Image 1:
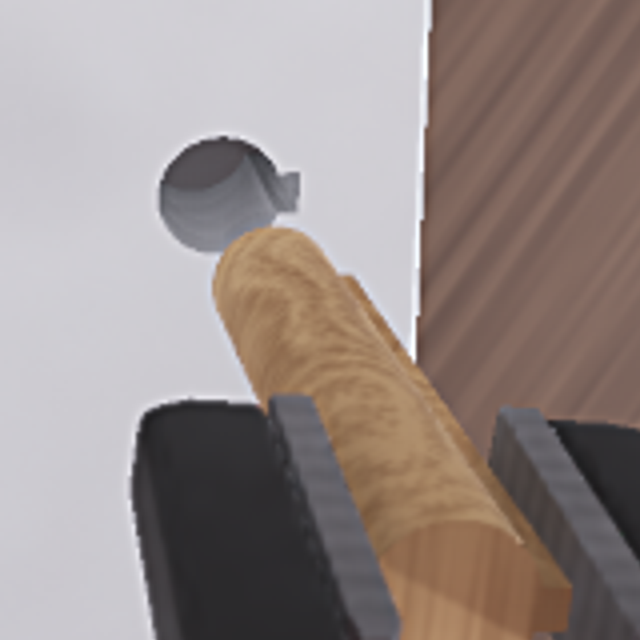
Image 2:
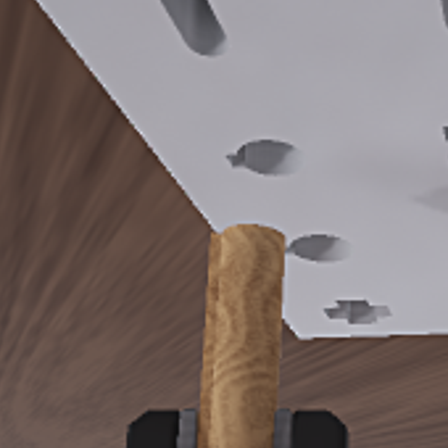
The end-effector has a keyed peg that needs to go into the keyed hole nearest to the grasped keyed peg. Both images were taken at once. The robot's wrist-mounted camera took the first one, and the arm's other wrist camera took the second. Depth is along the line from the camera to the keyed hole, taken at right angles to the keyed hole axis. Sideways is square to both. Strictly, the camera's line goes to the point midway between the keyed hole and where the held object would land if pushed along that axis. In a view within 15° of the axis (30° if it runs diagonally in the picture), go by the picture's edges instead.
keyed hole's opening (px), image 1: (219, 196)
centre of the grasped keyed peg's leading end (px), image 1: (272, 284)
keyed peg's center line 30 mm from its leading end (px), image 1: (426, 558)
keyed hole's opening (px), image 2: (272, 158)
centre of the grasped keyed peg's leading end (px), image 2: (254, 236)
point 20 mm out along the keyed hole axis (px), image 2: (264, 303)
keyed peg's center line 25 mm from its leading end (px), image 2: (243, 430)
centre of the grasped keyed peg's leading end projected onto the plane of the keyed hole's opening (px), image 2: (258, 154)
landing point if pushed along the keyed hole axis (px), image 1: (238, 211)
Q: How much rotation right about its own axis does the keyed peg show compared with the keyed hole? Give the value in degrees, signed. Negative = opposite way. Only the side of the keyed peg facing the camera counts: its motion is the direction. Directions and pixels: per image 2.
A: 6
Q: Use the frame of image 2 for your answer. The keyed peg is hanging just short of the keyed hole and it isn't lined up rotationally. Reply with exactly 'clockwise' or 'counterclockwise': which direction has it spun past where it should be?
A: clockwise
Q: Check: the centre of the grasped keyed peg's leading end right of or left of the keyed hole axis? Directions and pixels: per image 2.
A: left
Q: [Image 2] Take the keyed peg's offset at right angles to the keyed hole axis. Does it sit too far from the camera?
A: No.
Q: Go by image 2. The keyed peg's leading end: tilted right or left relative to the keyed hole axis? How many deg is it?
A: 0 deg
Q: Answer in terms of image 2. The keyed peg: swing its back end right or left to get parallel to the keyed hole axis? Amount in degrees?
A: 0 deg
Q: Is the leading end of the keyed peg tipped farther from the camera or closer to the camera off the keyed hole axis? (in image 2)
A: closer
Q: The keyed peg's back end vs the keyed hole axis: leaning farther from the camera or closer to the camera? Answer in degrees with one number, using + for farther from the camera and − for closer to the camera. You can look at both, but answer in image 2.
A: 3
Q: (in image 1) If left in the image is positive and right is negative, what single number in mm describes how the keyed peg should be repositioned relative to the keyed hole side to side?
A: +1 mm
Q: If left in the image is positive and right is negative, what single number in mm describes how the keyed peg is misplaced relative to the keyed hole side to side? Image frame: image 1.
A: -1 mm
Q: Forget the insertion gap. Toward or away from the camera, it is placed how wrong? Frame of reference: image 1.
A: Too far away from the camera
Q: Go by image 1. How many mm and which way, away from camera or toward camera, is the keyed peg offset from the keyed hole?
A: 2 mm away from the camera.
